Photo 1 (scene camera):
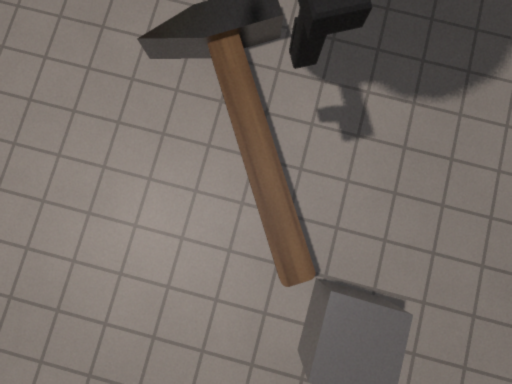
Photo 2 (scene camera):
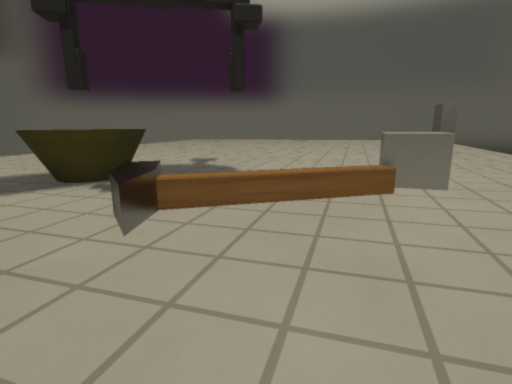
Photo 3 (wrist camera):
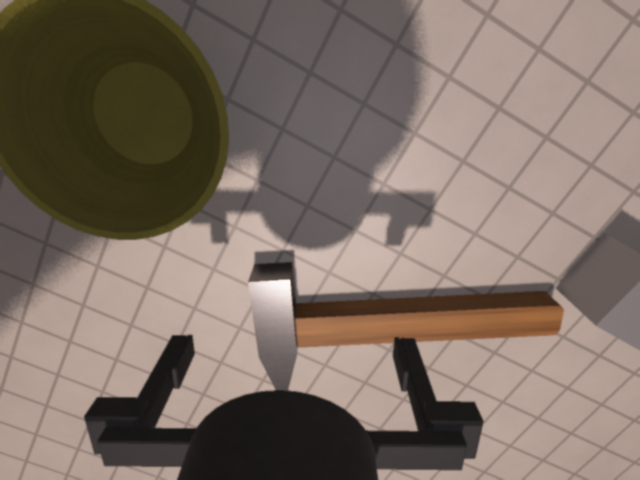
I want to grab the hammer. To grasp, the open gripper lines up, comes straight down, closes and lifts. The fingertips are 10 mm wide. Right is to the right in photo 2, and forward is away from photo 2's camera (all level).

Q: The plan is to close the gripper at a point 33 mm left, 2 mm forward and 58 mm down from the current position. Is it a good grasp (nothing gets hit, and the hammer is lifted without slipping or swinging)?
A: No.
